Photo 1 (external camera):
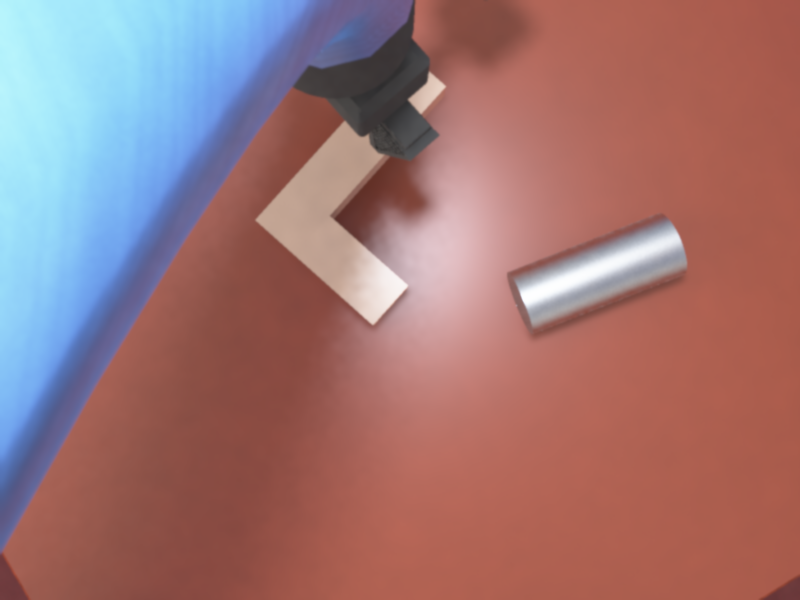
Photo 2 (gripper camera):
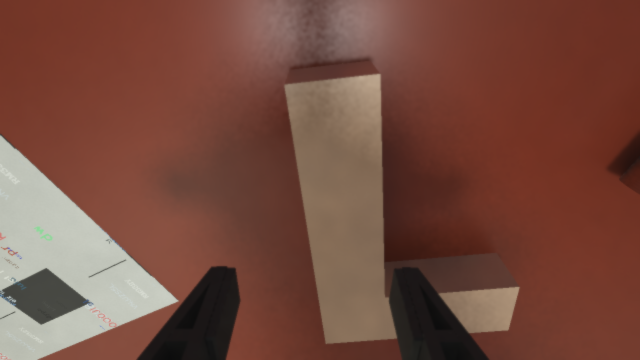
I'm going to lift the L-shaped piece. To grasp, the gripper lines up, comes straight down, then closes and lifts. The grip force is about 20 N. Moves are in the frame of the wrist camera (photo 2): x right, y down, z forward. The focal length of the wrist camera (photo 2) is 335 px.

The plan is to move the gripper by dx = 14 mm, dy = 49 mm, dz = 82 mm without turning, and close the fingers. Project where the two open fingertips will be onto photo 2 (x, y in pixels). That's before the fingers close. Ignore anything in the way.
[302, 328] and [384, 328]

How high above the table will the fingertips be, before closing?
11 mm

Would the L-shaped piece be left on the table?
Yes.
